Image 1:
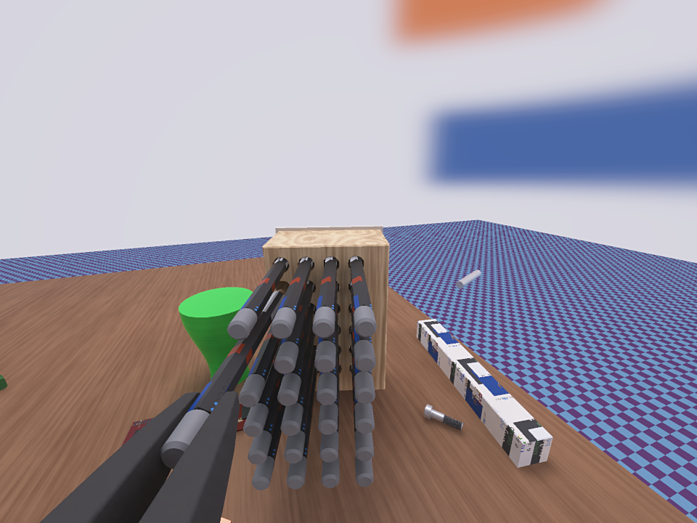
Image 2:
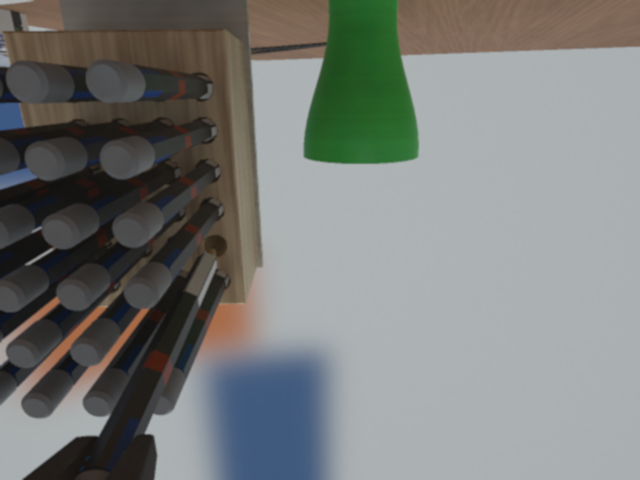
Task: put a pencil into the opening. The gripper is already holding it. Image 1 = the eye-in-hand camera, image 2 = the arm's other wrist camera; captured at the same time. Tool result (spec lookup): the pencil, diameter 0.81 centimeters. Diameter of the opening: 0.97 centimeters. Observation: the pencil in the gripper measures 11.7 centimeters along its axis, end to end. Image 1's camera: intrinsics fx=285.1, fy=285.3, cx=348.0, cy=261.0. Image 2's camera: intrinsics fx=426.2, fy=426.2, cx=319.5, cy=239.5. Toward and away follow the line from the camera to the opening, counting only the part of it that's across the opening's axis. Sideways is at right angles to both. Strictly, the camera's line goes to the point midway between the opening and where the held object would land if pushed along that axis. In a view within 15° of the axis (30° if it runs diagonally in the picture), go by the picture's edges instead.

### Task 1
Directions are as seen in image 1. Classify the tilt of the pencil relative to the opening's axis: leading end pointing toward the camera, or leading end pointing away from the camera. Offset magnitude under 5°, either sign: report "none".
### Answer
none

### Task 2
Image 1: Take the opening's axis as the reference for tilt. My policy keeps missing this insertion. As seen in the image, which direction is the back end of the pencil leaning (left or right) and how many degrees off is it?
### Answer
Left, 2.2 degrees

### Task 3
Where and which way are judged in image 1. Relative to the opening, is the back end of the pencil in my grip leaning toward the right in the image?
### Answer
No

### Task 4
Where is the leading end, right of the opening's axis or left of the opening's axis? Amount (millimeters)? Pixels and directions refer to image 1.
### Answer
0 mm
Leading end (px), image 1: [282, 289]
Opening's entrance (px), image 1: [283, 288]
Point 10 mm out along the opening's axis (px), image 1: [279, 294]
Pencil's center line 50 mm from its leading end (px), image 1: [259, 325]
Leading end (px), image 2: [213, 247]
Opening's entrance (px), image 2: [215, 246]
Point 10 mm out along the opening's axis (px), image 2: [209, 254]
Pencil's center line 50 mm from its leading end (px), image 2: [181, 314]
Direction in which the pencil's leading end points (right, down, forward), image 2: [-0.03, -0.39, 0.92]
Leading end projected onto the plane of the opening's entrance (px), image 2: [214, 246]
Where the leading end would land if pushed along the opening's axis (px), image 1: [283, 288]

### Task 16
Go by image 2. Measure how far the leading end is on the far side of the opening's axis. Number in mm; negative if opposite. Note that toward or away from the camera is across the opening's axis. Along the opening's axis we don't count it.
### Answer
0

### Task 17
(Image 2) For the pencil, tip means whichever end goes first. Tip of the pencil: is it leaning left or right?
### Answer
Left.

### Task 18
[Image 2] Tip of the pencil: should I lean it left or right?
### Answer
Right.
